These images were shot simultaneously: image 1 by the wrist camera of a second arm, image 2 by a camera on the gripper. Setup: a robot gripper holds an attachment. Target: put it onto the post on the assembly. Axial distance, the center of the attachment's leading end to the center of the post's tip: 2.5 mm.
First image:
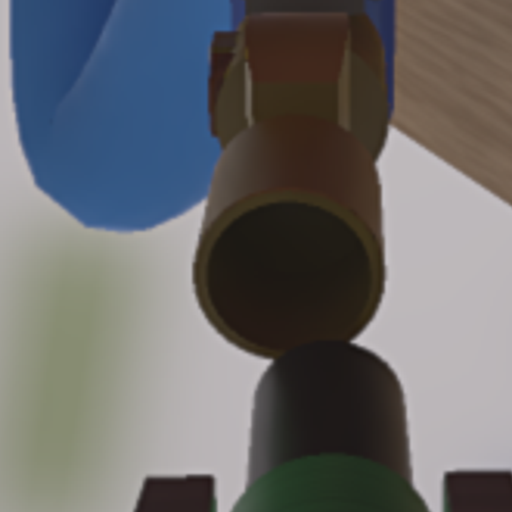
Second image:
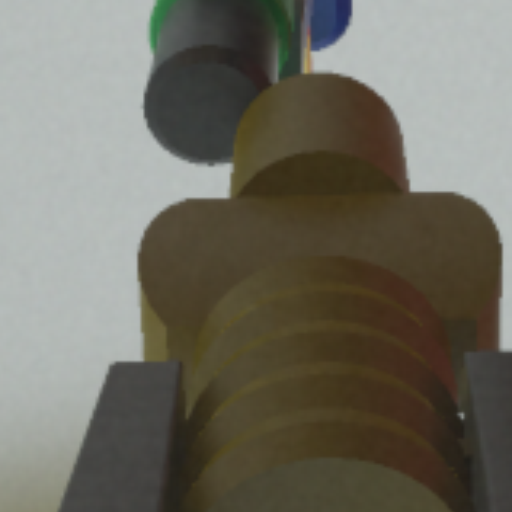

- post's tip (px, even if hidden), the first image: x=329, y=400
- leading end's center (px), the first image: x=289, y=277
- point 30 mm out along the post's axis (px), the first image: x=328, y=273
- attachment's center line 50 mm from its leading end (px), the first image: x=303, y=113
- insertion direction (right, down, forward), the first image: [0.03, 0.32, -0.95]
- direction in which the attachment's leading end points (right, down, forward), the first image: [0.02, 0.32, -0.95]
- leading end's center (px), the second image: x=318, y=149
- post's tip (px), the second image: x=209, y=111
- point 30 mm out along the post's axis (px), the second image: x=191, y=235
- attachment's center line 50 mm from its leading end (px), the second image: x=323, y=388
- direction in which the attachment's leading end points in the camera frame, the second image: [-0.05, -0.31, 0.95]
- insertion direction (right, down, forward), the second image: [-0.05, -0.32, 0.95]
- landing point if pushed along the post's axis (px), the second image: x=318, y=139
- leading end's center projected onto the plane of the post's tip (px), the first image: x=288, y=289
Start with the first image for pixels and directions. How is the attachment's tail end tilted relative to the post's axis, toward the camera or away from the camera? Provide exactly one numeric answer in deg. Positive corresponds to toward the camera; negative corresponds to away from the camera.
0
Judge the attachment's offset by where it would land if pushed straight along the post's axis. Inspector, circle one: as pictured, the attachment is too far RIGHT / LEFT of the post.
Left
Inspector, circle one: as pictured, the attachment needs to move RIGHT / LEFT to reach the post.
Right
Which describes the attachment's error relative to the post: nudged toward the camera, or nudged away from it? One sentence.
It's nudged toward the camera.
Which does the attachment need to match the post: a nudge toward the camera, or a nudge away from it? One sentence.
It needs a nudge away from the camera.
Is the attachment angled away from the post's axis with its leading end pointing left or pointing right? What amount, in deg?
left, 1 degree
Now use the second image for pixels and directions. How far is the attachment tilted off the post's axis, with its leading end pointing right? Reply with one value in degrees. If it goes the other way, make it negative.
0
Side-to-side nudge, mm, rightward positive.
-14 mm
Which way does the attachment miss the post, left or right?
right
